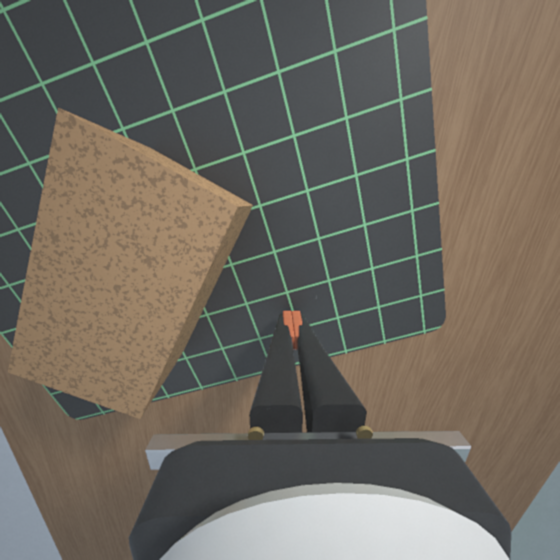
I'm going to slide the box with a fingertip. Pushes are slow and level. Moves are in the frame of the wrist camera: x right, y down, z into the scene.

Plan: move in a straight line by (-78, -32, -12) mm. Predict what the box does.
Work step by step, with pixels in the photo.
The push goes from (291, 316) to (177, 272).
In the photo, it goes mostly left.
The center of mass is at (145, 278). Projected to the push's height, it's at (163, 268).
The push's line passes through the center of mass.
Pushing left, through the center of mass, slides it with almost no turn.
Answer: It slides along with almost no turn.
